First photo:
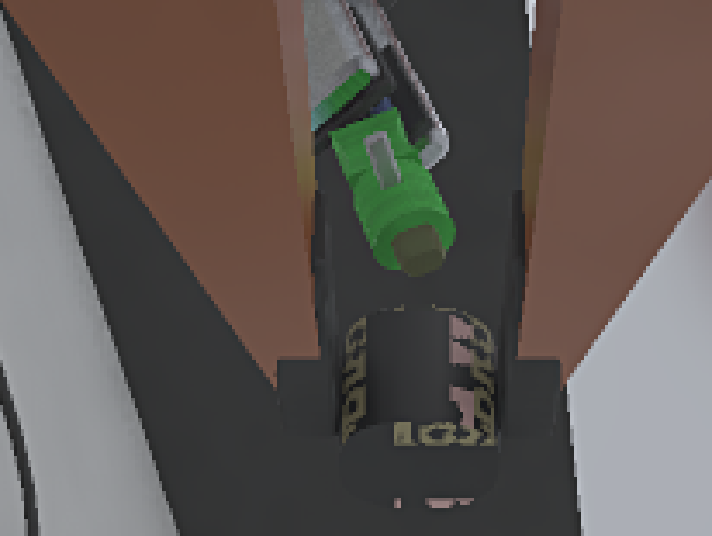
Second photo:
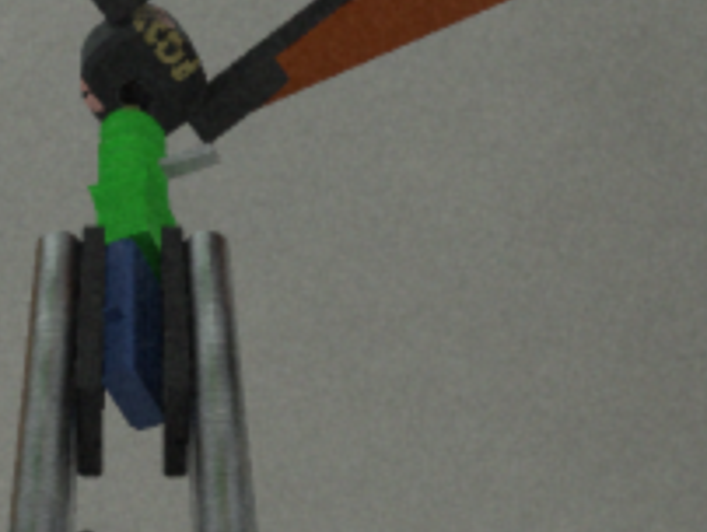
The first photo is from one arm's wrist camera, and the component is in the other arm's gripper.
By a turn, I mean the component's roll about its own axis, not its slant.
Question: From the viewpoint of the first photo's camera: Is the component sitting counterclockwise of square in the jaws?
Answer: no
